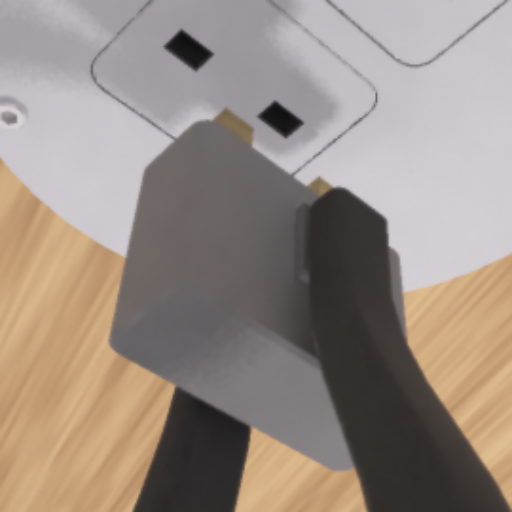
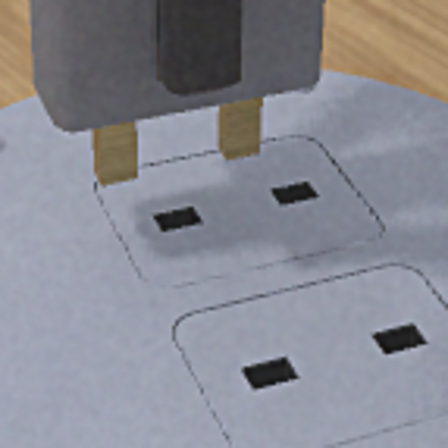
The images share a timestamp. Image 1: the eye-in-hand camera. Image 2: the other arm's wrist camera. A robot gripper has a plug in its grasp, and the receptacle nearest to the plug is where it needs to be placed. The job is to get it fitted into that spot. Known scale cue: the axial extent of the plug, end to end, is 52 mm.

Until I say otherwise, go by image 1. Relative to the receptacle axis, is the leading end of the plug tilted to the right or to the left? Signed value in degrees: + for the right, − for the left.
0
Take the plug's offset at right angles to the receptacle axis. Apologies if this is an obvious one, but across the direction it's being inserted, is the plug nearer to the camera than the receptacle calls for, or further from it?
further
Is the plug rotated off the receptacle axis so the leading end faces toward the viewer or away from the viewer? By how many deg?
Away, 1°
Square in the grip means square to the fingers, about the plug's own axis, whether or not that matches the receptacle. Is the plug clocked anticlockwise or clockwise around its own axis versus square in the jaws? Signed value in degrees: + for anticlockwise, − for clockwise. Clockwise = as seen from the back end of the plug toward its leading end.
0
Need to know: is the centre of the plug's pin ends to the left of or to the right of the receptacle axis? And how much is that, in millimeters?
Right, 9 mm
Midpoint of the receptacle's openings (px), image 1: [236, 86]
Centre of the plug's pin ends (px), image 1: [279, 157]
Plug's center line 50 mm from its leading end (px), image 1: [270, 377]
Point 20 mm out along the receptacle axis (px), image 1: [228, 154]
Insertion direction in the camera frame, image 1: [-0.01, -0.67, 0.74]
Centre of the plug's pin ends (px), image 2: [178, 165]
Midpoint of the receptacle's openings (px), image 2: [237, 206]
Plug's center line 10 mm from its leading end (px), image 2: [178, 115]
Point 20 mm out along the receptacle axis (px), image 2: [239, 109]
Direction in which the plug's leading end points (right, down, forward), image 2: [-0.05, 0.85, 0.53]
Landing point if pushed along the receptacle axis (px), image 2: [178, 219]
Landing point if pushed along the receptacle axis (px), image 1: [281, 118]
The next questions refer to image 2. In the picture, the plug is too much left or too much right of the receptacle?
Too much left
